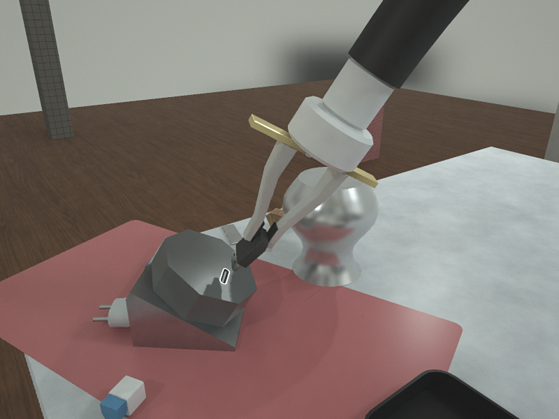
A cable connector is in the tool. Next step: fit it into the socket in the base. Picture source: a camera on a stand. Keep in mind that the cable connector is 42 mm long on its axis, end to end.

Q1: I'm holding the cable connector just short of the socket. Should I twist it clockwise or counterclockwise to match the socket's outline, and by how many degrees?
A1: Clockwise, 18 degrees.

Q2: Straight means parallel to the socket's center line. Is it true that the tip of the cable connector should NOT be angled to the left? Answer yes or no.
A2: yes

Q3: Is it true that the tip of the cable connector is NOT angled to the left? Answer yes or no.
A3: no

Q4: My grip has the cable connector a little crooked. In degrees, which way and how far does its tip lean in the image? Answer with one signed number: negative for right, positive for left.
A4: 12°
